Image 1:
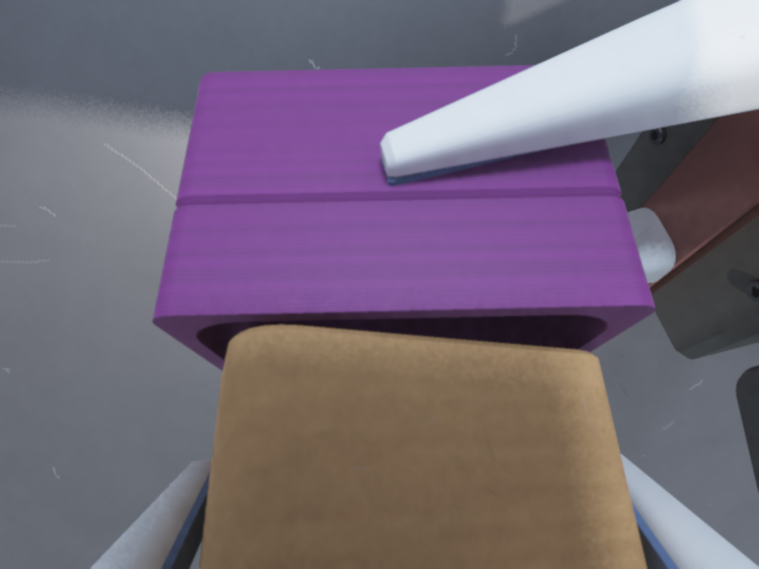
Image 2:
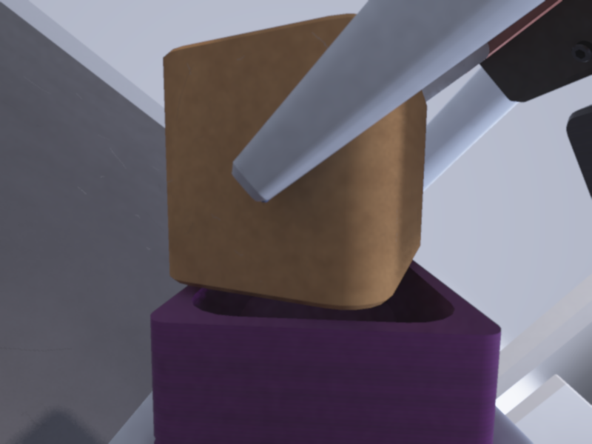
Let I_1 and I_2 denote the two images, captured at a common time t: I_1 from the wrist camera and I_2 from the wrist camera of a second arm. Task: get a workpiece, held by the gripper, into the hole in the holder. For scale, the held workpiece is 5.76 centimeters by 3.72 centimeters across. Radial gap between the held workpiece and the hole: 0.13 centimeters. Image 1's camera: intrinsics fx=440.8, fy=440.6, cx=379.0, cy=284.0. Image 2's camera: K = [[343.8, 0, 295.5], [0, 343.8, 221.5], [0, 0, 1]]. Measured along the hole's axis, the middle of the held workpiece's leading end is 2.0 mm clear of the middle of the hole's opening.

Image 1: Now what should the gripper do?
Twist the workpiece 21° anticlockwise, as seen from its back end. Then slide it straight in.

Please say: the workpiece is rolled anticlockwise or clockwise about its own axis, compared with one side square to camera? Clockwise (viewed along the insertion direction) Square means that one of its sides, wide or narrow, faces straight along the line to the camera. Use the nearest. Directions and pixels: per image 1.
clockwise

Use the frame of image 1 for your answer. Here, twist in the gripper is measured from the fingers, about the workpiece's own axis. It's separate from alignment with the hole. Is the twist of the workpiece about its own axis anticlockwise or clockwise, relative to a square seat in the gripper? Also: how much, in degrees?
21° clockwise

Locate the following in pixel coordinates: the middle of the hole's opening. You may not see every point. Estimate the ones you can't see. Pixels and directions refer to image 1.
[398, 356]

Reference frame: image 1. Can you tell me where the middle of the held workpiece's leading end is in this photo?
[402, 368]

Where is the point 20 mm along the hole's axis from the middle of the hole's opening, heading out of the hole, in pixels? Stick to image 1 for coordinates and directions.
[403, 483]

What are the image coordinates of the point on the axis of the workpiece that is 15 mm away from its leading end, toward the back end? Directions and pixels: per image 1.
[407, 463]

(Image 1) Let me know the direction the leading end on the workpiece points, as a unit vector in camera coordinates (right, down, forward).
[-0.03, -0.92, 0.40]

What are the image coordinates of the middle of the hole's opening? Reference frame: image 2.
[319, 266]

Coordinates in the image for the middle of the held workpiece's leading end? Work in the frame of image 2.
[319, 258]

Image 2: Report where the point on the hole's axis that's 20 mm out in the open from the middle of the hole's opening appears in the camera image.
[321, 173]

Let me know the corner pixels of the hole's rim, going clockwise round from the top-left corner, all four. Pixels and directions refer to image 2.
[171, 314], [254, 242], [384, 245], [476, 325]

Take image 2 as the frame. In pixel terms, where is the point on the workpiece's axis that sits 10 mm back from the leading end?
[320, 211]

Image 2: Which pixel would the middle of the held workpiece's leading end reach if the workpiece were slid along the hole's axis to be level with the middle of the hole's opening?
[319, 267]

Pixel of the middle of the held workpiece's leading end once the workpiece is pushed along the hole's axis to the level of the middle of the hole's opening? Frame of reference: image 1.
[402, 356]
